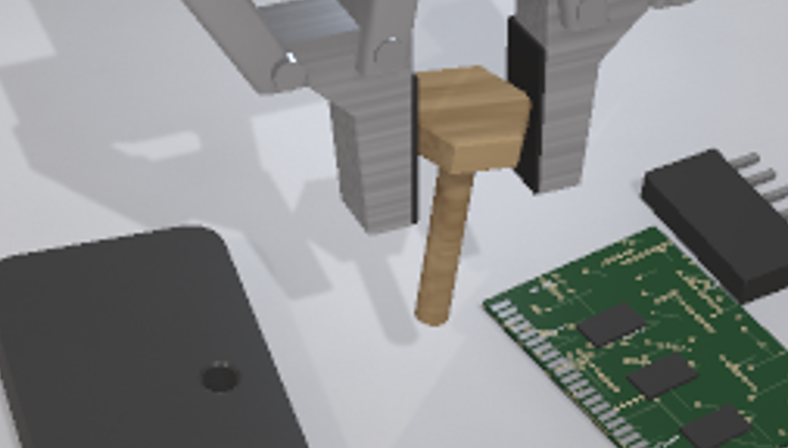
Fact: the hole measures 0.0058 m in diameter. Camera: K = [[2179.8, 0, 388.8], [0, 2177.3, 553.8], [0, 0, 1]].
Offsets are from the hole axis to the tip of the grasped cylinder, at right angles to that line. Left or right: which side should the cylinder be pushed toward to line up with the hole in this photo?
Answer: left

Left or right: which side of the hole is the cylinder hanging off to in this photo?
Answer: right

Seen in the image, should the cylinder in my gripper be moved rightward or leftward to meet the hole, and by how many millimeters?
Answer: Leftward, 33.3 mm

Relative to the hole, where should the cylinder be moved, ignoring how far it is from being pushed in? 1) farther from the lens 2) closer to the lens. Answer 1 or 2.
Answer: 2

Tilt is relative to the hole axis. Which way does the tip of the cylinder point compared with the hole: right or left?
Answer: Left

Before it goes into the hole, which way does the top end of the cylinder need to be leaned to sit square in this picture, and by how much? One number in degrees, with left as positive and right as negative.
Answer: 3°

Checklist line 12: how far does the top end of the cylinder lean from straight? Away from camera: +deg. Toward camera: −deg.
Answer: 2°
